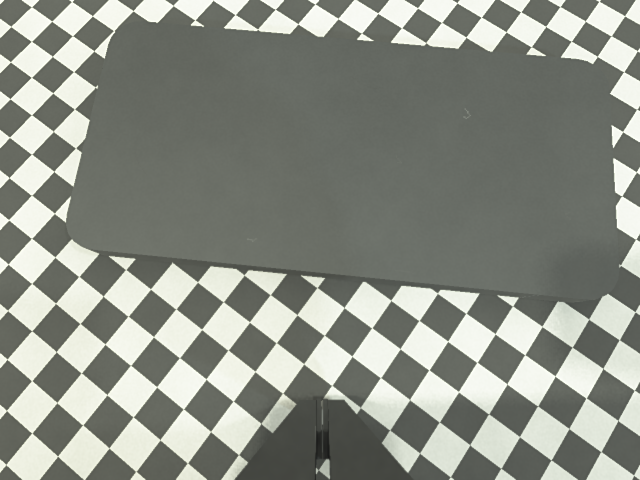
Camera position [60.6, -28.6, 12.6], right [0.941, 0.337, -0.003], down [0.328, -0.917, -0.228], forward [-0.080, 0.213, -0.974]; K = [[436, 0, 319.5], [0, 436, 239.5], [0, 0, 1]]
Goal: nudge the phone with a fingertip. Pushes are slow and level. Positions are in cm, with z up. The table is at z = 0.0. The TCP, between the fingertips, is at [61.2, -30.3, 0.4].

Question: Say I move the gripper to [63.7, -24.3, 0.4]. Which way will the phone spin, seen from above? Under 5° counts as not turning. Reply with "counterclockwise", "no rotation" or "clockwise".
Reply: counterclockwise
